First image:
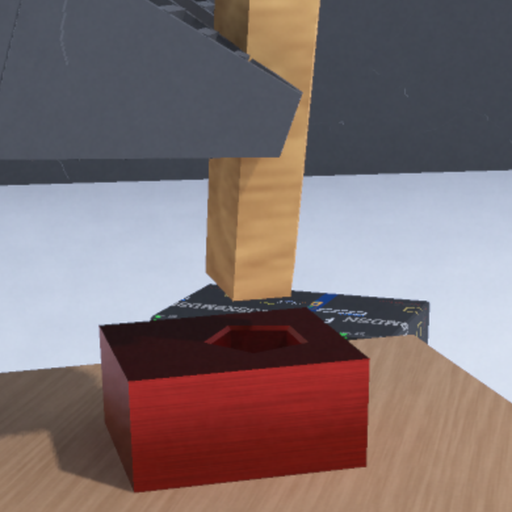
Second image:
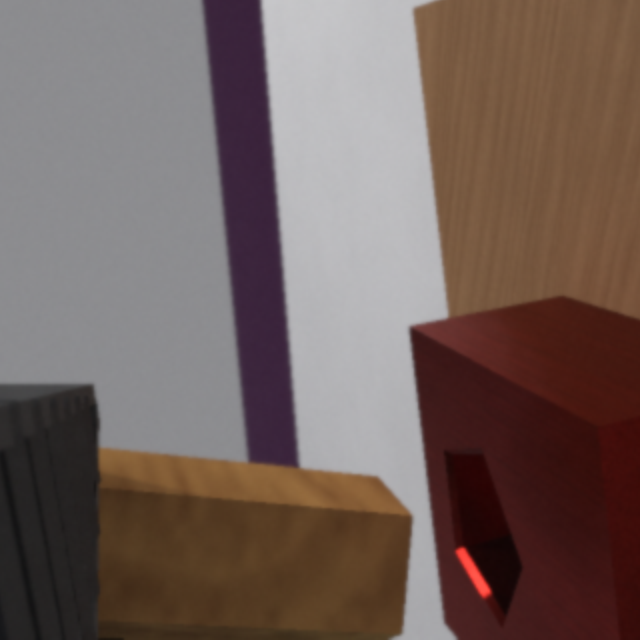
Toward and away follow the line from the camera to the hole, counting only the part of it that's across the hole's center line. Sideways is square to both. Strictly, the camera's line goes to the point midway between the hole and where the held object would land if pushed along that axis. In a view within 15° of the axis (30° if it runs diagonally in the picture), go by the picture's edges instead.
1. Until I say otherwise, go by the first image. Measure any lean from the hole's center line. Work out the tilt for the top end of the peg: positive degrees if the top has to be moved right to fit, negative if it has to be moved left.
-4°
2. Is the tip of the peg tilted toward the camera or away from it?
away
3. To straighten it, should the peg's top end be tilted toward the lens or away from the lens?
Away from the lens, 19 degrees.
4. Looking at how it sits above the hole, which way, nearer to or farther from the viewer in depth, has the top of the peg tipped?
Toward the viewer
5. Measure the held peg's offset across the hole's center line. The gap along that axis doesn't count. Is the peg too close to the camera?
No.
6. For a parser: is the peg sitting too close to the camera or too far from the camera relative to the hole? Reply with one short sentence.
It is too far from the camera.
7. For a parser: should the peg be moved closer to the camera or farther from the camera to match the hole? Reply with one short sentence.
It should be moved closer to the camera.
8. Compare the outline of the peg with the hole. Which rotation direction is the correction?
Counterclockwise
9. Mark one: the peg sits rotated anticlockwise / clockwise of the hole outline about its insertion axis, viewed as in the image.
clockwise
